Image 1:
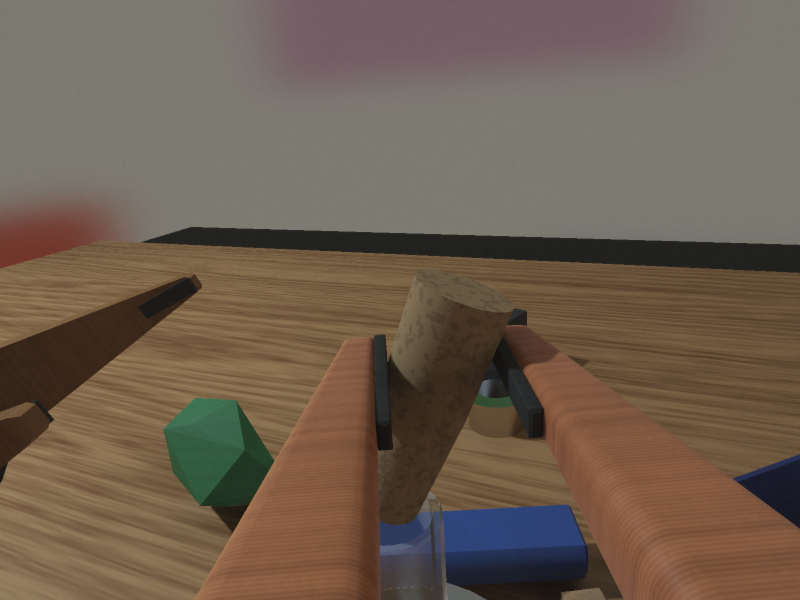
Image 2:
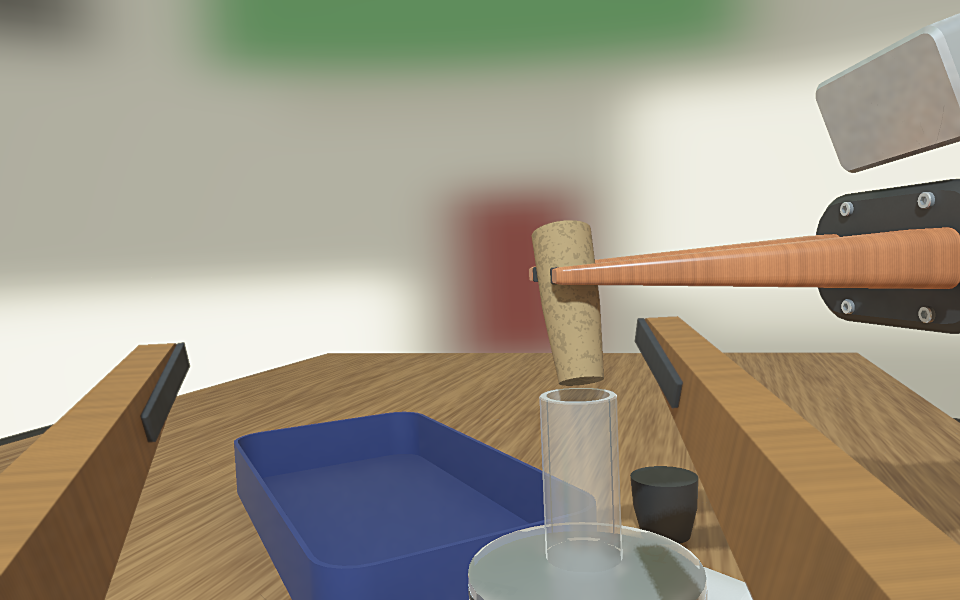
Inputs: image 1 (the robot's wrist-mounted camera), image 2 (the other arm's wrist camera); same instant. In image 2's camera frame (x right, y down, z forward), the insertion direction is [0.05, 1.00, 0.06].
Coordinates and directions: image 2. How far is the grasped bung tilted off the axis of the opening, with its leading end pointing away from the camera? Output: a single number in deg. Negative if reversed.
-21
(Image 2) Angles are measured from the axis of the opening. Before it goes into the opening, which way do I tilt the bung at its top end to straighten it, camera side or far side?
Camera side
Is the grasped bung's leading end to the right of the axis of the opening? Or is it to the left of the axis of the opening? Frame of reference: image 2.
right
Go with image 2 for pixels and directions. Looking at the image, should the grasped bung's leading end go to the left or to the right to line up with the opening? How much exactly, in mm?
1.1 mm left
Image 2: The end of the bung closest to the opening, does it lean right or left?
It leans right.
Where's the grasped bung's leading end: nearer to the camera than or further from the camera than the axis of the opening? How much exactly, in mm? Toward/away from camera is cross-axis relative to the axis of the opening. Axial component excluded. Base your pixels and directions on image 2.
0.4 mm further
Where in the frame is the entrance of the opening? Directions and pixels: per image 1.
(388, 513)
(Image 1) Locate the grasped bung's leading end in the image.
(387, 501)
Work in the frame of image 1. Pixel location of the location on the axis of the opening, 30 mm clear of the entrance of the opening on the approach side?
(376, 375)
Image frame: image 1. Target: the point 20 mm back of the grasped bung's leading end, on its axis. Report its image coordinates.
(419, 413)
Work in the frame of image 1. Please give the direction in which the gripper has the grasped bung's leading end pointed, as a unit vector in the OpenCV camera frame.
[-0.30, 0.91, 0.30]
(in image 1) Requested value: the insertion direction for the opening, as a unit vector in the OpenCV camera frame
[0.07, 0.94, 0.32]
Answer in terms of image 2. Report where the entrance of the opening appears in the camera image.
(577, 394)
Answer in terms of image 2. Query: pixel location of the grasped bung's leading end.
(581, 381)
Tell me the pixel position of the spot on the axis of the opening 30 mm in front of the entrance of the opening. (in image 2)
(573, 287)
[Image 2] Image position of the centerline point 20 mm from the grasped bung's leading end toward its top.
(572, 312)
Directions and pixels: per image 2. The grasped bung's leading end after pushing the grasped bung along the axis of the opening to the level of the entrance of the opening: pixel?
(581, 394)
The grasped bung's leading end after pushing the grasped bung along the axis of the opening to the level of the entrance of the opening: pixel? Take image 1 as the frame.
(388, 517)
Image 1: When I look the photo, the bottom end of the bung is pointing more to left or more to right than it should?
left
